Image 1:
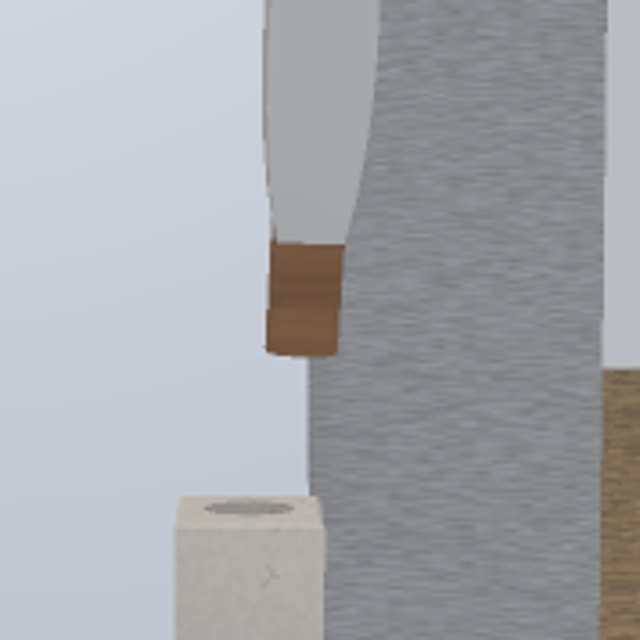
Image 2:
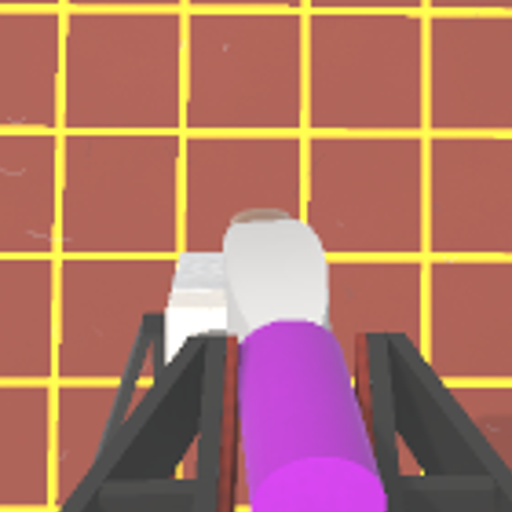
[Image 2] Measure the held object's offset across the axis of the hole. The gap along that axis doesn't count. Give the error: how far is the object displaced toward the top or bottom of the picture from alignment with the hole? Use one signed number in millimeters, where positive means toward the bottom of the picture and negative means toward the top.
-16.0 mm
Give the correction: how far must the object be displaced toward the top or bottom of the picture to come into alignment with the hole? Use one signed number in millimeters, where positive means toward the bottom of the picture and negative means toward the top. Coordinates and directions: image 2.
+16.0 mm
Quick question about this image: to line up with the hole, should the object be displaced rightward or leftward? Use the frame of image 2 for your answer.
It should be displaced leftward.
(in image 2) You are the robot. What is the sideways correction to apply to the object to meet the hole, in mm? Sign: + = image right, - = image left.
-4.7 mm
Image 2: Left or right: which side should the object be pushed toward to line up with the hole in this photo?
left
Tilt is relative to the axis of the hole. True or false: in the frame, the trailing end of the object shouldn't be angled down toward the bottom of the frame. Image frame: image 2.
True
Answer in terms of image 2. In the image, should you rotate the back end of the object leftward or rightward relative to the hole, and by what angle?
Leftward, 3°
